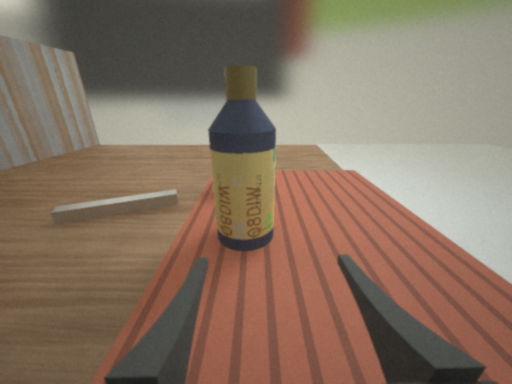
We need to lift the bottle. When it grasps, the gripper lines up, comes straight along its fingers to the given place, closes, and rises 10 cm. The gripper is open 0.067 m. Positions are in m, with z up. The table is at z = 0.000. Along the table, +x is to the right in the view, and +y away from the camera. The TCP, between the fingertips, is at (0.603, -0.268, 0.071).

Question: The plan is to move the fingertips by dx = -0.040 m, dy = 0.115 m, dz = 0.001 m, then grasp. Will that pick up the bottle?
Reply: No.

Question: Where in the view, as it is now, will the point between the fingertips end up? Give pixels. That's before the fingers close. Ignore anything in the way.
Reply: (225, 181)

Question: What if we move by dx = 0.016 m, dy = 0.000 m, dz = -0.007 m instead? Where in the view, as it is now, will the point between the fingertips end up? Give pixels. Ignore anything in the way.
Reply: (304, 270)

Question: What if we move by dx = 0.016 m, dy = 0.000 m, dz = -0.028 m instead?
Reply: (300, 298)

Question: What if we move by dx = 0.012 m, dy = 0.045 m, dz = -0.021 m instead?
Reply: (284, 241)

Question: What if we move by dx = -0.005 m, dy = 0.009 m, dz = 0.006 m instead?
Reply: (263, 240)

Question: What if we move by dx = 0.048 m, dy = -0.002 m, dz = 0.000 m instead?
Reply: (367, 261)

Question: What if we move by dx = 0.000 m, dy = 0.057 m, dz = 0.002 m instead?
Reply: (267, 206)

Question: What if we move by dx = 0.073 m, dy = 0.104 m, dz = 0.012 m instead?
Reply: (343, 173)

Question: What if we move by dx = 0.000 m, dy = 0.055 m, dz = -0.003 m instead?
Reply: (267, 213)
